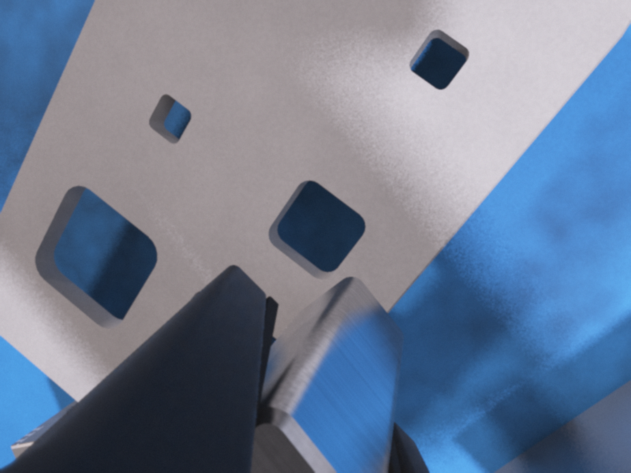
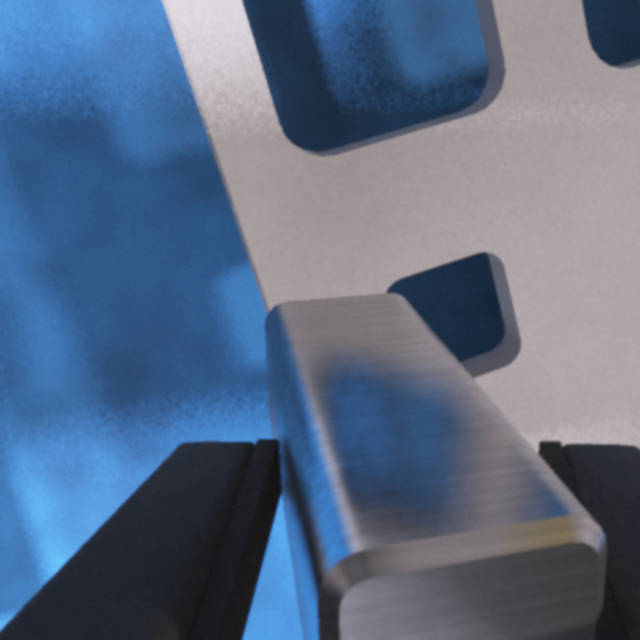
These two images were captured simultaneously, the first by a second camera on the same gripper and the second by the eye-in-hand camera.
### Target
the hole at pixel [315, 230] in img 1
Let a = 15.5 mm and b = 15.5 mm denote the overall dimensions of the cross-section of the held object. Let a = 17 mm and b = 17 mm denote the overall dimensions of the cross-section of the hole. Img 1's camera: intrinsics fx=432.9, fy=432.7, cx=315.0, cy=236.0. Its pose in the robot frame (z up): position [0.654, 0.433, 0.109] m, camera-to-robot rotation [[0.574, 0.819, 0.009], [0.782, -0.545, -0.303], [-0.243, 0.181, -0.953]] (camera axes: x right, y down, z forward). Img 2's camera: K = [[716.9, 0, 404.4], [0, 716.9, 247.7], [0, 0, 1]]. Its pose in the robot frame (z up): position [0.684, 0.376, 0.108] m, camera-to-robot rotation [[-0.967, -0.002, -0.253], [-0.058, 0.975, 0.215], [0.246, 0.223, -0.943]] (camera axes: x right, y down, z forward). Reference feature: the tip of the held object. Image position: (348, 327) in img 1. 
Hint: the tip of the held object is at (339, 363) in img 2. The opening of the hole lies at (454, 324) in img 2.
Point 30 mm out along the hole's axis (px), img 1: (265, 265)
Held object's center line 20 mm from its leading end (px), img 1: (323, 383)
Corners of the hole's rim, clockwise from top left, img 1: (306, 174), (371, 223), (324, 285), (263, 237)
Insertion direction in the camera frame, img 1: [0.24, -0.18, 0.95]
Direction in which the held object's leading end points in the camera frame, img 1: [0.24, -0.18, 0.95]
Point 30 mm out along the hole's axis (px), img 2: (554, 427)
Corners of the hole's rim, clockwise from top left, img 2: (377, 286), (499, 245), (525, 359), (410, 401)
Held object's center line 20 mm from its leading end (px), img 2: (379, 455)
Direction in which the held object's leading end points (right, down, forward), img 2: [-0.25, -0.22, 0.94]
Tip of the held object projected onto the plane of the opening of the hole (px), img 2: (321, 320)
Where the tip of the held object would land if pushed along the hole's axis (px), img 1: (360, 301)
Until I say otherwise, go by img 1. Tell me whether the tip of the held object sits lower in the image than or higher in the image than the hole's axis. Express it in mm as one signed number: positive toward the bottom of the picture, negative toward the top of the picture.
14.9
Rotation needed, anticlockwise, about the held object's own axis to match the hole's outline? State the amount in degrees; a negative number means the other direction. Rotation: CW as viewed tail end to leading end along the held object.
14
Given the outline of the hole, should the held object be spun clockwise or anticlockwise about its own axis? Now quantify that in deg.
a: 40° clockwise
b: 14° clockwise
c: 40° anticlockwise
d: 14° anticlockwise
d
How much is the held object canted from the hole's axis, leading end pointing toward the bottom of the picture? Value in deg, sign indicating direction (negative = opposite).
0
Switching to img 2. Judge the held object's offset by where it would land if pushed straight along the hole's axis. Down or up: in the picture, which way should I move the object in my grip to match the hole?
down
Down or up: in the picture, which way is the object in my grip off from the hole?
up
